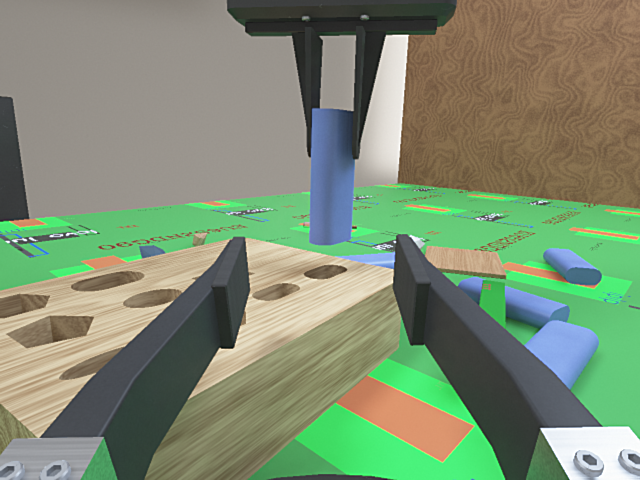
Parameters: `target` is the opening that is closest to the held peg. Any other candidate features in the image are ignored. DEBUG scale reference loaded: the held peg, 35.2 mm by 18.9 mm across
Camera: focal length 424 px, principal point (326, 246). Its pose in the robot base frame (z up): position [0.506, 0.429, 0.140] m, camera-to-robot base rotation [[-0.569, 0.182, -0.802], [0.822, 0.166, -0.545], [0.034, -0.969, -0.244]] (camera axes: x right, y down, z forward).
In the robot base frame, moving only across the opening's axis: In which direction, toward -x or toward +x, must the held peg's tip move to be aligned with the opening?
+x
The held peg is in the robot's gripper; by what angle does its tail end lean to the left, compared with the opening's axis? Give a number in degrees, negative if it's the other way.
0.0
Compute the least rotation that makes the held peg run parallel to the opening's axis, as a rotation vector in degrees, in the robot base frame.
[0, 0, 0]
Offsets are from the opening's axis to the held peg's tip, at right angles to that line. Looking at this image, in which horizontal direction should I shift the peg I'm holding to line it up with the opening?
To the left.
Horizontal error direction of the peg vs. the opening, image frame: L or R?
R
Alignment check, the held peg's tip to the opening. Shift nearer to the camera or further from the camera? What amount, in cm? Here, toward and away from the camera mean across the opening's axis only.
Hard to tell from this view: probably between 0.7 cm nearer and 0.3 cm further. I'd look again from closer, or from another side.
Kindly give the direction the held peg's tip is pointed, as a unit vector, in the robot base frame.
[0.00, 0.00, -1.00]
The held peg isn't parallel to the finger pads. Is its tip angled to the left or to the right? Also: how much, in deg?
0.0°
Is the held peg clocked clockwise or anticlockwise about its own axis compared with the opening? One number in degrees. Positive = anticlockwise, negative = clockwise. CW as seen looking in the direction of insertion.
-2.6
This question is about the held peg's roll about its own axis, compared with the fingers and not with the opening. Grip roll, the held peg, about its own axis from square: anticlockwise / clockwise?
clockwise
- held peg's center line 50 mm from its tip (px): (333, 165)
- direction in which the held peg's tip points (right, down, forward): [-0.03, 0.97, 0.24]
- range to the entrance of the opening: 29.0 cm
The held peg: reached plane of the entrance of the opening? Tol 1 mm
no
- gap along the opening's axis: 2.1 cm
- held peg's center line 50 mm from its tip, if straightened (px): (333, 165)
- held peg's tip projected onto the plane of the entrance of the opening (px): (329, 269)
